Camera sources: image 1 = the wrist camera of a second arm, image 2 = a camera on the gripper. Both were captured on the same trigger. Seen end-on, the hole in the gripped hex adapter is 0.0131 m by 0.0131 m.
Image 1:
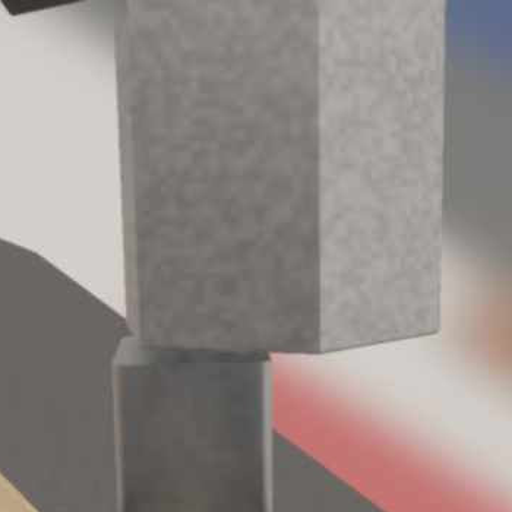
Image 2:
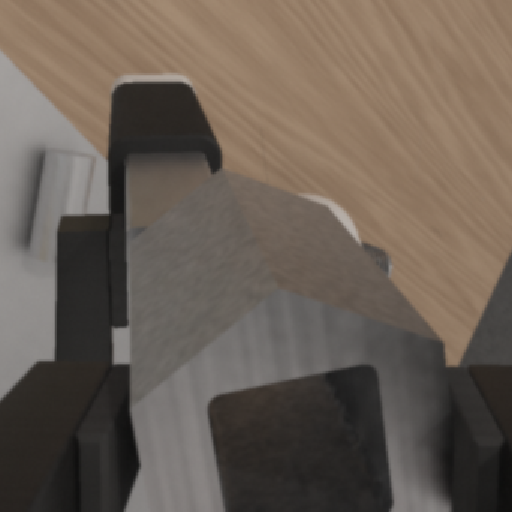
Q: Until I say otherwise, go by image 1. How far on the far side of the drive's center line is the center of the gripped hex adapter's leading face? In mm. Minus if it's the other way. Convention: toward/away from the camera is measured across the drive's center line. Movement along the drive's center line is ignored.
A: 0.3
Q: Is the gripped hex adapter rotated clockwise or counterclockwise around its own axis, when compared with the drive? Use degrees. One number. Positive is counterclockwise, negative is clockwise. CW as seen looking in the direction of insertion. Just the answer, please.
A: 8
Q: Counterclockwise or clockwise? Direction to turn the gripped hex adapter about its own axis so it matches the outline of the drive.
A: Clockwise
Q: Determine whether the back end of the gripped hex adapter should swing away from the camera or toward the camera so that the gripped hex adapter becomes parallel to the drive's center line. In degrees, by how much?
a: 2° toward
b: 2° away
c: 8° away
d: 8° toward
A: a
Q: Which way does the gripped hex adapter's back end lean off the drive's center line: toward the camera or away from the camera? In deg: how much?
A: Away, 2°
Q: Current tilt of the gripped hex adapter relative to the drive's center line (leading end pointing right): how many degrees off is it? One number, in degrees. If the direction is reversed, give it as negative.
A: 1
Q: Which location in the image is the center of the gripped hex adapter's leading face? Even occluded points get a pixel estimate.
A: (272,330)
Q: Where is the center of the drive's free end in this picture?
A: (191,348)
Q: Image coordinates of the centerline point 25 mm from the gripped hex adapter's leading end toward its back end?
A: (267,23)
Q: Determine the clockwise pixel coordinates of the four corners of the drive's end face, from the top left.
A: (122,336), (259,333), (272,361), (110,365)
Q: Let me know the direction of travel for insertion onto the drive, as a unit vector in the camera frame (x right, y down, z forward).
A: [0.02, 0.98, 0.19]
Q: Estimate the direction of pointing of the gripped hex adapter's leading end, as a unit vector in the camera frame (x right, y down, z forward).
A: [0.03, 0.99, 0.16]
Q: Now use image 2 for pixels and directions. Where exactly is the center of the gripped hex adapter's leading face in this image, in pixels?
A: (238,276)
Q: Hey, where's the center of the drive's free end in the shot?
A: (180,275)
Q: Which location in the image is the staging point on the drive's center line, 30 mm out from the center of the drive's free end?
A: (201,398)
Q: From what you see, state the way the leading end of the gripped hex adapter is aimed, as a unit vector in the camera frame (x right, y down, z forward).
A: [-0.18, -0.20, 0.96]
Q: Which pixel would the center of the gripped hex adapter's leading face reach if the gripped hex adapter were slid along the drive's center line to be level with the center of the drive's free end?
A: (237,272)
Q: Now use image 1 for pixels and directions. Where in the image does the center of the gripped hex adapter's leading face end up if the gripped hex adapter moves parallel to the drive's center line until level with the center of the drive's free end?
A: (272,346)
